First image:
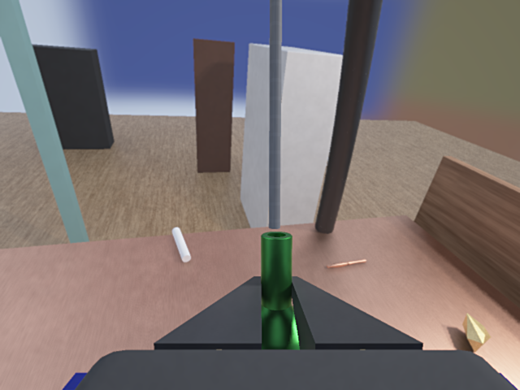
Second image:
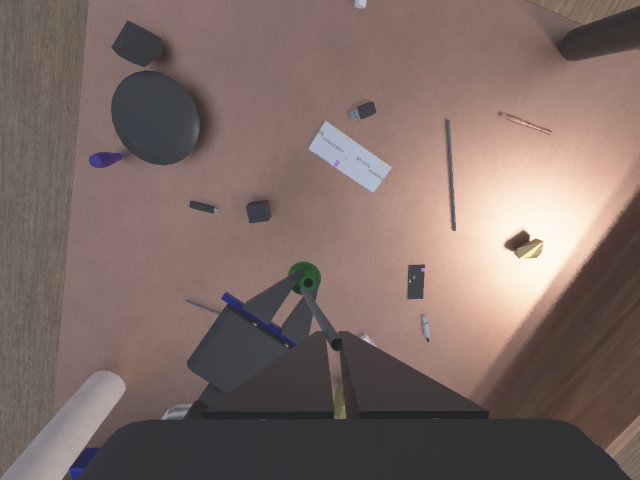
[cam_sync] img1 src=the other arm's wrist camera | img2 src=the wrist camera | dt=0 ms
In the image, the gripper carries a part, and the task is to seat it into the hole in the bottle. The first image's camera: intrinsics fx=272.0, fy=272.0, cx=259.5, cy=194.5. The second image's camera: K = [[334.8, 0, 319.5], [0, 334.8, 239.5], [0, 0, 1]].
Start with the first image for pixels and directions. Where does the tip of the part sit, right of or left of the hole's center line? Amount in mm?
left, 1.0 mm

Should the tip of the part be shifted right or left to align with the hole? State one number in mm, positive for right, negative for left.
+1.0

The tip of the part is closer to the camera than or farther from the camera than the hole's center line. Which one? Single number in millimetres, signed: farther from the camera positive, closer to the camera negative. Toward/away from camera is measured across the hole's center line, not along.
-7.0

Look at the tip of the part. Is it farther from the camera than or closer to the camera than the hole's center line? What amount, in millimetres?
closer, 7.0 mm

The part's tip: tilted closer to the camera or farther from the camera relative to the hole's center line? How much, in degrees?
0°

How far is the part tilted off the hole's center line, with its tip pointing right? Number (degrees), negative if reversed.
0
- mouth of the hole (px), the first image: (276, 234)
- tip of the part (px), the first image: (274, 227)
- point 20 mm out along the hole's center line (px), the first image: (276, 189)
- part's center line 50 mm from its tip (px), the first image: (275, 103)
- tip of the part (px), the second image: (302, 289)
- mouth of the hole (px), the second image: (308, 282)
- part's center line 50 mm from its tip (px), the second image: (308, 297)
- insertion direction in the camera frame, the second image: [-0.12, 0.03, 0.99]
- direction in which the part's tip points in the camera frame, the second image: [-0.12, 0.03, 0.99]
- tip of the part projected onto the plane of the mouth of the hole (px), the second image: (302, 288)
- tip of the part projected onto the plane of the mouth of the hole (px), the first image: (274, 238)

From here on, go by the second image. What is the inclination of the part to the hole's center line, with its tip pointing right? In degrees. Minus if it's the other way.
0
